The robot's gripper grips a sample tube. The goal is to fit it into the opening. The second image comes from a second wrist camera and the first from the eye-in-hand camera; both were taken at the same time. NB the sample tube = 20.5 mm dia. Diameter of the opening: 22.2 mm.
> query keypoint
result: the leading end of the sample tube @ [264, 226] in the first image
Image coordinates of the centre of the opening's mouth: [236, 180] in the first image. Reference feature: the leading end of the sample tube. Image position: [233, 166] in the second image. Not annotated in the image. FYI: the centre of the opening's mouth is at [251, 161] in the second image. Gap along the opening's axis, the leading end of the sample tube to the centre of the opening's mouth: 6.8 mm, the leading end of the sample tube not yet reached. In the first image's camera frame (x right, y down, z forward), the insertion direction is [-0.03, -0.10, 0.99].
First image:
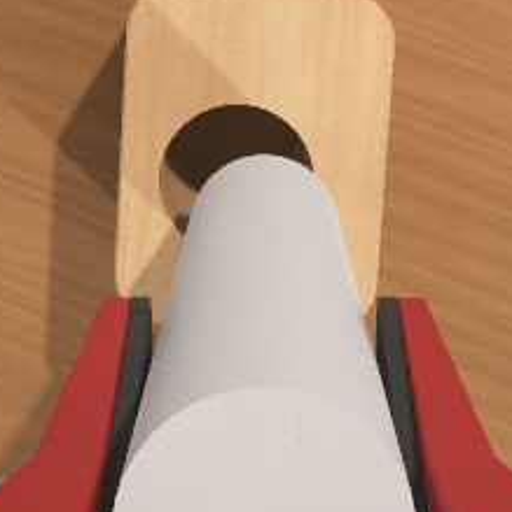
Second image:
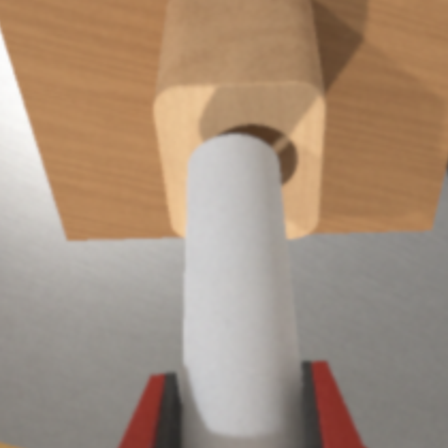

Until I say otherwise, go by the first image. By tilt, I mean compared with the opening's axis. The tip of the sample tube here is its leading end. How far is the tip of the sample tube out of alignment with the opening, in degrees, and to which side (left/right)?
2 degrees, right
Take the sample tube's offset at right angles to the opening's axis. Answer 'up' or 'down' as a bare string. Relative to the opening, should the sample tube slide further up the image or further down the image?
up
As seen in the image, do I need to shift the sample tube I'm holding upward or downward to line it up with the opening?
upward
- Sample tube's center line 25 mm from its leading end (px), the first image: [264, 274]
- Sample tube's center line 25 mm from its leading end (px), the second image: [236, 253]
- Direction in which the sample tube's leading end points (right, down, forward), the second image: [-0.04, -0.74, 0.67]
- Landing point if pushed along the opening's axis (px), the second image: [233, 146]
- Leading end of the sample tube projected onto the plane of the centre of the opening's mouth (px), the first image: [262, 214]
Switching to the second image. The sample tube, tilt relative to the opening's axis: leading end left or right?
Left
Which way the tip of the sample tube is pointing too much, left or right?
It points too much to the left.
